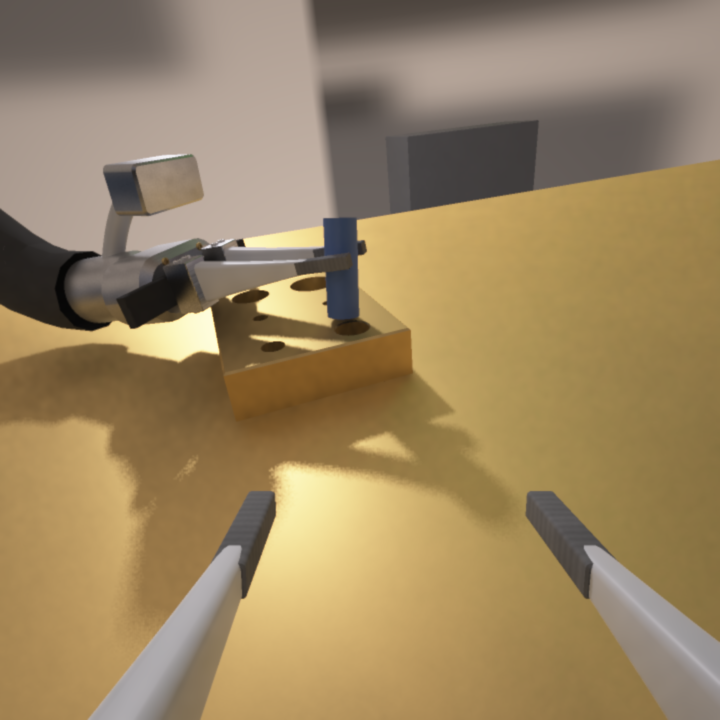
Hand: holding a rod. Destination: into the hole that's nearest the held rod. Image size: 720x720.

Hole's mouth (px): (352, 327)
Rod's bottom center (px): (343, 316)
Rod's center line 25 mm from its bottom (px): (341, 272)
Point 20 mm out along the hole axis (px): (348, 294)
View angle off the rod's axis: 79 degrees
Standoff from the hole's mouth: 2.8 mm
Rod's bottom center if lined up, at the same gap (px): (351, 323)
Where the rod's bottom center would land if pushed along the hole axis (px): (343, 320)

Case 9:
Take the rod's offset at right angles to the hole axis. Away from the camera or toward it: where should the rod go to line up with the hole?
Toward it

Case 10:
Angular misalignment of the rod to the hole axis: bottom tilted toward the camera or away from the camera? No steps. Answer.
Toward

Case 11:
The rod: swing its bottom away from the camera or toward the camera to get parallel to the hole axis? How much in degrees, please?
Away, 11 degrees

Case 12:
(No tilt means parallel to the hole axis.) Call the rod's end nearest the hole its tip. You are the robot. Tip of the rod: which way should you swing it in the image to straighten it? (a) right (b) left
a

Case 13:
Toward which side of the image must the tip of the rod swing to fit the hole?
Right
